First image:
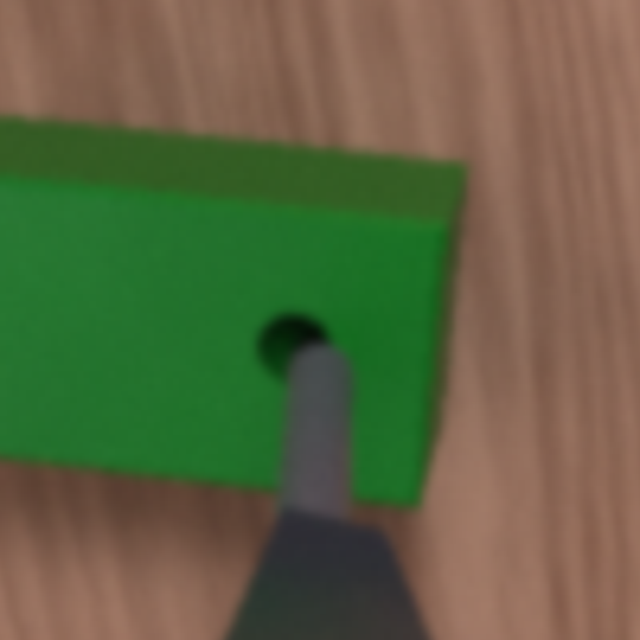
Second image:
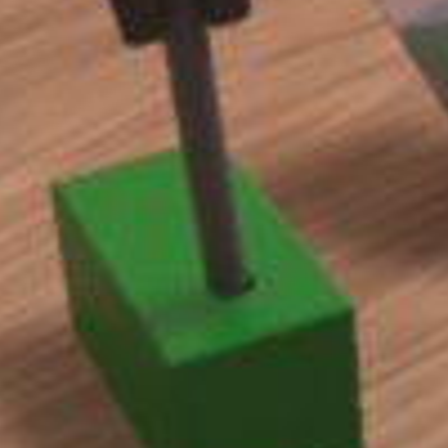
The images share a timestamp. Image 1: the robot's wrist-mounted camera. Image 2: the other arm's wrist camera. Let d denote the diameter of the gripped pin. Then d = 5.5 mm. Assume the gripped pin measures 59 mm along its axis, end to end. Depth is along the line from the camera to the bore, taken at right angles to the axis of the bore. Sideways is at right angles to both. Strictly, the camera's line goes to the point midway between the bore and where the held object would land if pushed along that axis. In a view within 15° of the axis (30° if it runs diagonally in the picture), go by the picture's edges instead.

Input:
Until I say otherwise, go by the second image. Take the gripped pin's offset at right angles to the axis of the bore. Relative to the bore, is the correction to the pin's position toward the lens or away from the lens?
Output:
Away from the lens
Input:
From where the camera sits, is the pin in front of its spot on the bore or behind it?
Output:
in front
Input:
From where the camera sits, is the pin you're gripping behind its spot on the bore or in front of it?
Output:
In front
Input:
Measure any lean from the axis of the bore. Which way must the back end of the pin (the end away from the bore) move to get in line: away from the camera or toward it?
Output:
Away from the camera
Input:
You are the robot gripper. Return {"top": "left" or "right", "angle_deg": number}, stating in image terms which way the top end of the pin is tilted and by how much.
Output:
{"top": "left", "angle_deg": 3}
